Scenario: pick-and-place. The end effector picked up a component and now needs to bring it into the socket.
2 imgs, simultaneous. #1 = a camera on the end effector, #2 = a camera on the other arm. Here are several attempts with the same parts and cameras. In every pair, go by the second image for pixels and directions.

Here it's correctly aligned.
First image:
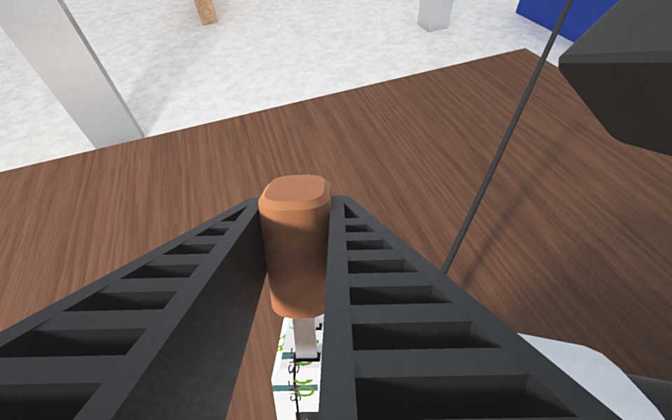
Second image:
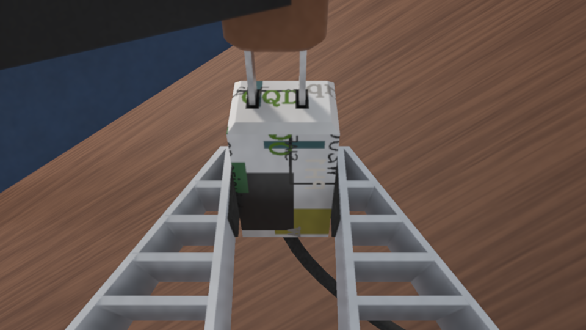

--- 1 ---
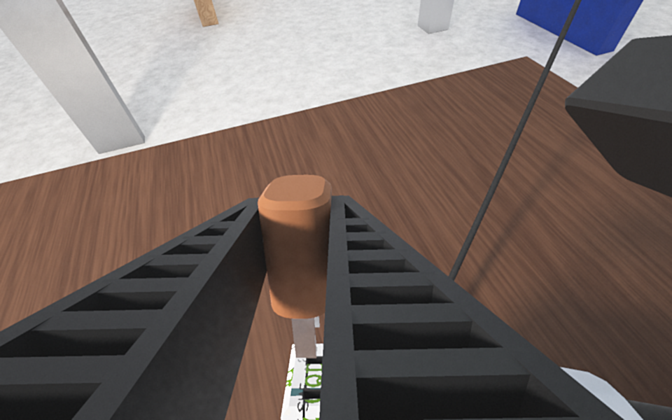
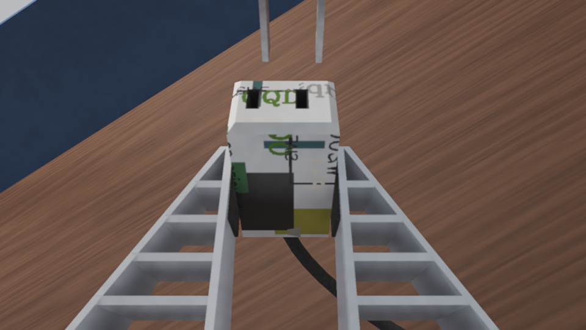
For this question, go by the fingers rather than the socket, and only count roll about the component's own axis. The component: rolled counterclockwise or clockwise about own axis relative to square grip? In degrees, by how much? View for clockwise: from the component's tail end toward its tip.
clockwise, 1.7°
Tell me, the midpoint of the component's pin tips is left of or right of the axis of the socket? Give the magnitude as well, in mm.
right, 4 mm
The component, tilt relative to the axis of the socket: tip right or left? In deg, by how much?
0.0°
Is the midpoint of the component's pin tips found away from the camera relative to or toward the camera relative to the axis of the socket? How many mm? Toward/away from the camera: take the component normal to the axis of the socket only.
away, 2 mm
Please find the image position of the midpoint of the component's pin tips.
(292, 56)
